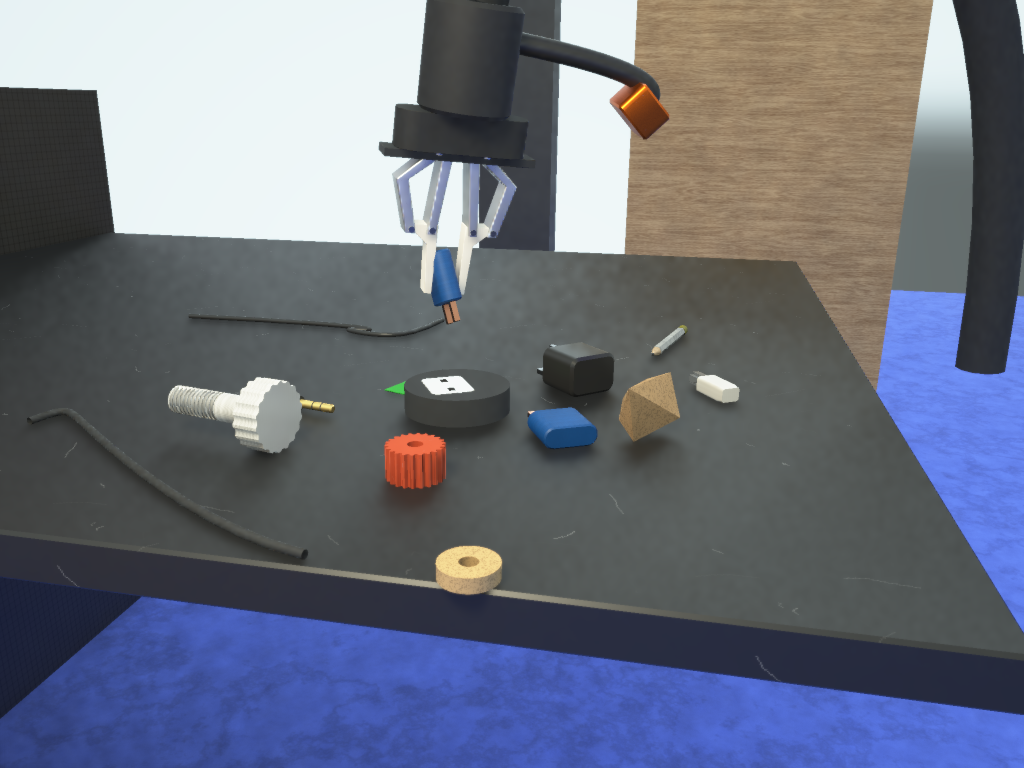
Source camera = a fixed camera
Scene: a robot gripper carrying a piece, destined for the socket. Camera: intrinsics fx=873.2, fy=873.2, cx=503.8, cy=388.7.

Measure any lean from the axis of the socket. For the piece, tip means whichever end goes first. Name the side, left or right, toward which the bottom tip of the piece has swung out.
right

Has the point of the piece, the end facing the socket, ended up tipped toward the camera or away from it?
Toward the camera

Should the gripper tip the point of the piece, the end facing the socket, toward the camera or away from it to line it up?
Away from it

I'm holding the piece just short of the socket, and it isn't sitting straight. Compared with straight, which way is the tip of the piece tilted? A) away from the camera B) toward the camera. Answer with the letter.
B

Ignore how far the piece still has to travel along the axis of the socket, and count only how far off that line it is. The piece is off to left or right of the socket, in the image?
Right
